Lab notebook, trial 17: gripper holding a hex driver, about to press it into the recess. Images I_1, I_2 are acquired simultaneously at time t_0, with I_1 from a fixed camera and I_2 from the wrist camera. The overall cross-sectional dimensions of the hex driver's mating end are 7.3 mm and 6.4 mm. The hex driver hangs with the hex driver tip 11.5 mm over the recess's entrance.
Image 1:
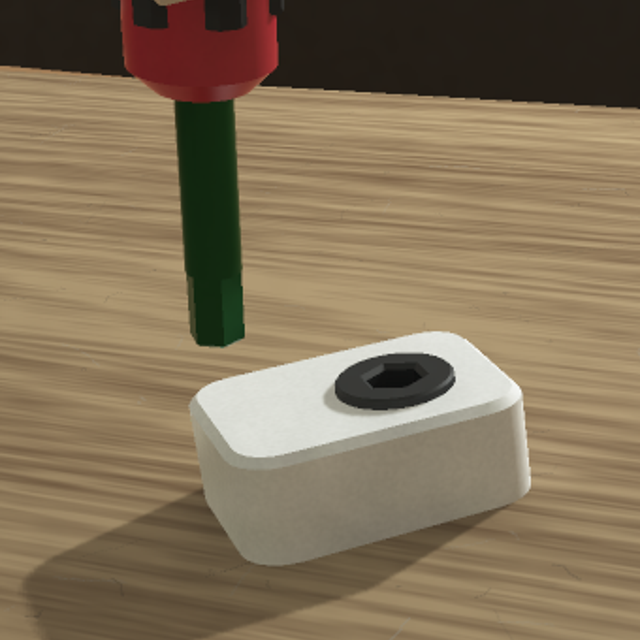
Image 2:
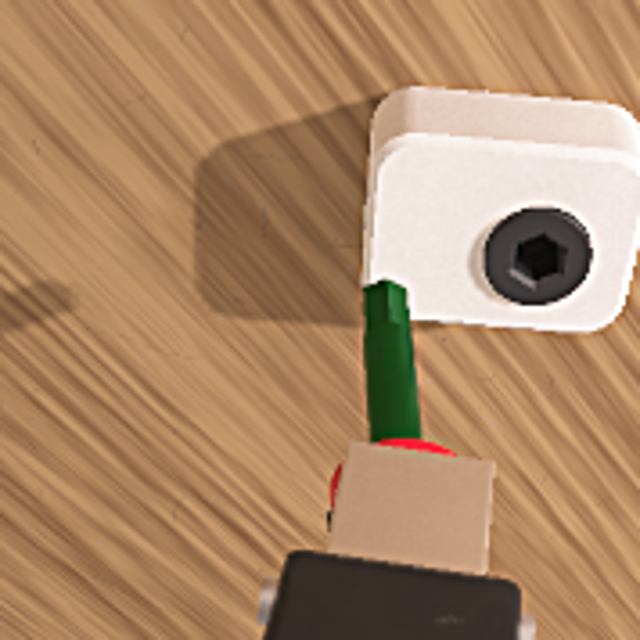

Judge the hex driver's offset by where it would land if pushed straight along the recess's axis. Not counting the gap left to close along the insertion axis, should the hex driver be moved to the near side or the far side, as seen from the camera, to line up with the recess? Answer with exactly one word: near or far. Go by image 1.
far
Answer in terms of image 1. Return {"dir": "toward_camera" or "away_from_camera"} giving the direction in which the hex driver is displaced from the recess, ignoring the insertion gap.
{"dir": "toward_camera"}
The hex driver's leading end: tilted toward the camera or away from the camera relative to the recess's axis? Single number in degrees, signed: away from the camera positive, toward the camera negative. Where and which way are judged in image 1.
+4.8
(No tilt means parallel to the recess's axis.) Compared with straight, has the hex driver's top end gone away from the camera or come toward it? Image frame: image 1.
Toward
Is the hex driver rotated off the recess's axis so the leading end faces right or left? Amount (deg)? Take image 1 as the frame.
left, 5.8 degrees
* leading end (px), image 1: x=217, y=337
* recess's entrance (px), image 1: x=394, y=375
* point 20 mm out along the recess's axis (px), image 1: x=376, y=240
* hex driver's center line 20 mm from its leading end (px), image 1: x=209, y=197
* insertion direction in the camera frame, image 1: [0.06, 0.91, 0.41]
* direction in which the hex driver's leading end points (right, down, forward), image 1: [-0.06, 0.88, 0.47]
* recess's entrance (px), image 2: x=538, y=261
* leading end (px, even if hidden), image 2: x=384, y=295
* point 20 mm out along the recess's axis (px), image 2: x=546, y=338
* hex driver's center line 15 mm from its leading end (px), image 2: x=390, y=366
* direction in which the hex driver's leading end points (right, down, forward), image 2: [-0.06, -0.82, 0.57]
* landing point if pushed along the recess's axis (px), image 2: x=385, y=252
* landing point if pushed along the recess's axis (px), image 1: x=231, y=416
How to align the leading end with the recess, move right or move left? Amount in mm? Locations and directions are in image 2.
right, 23.2 mm
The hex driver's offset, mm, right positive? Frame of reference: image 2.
-23.2 mm
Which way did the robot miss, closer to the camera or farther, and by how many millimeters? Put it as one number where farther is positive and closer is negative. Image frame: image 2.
-3.1 mm
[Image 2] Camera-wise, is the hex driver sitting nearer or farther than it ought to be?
nearer
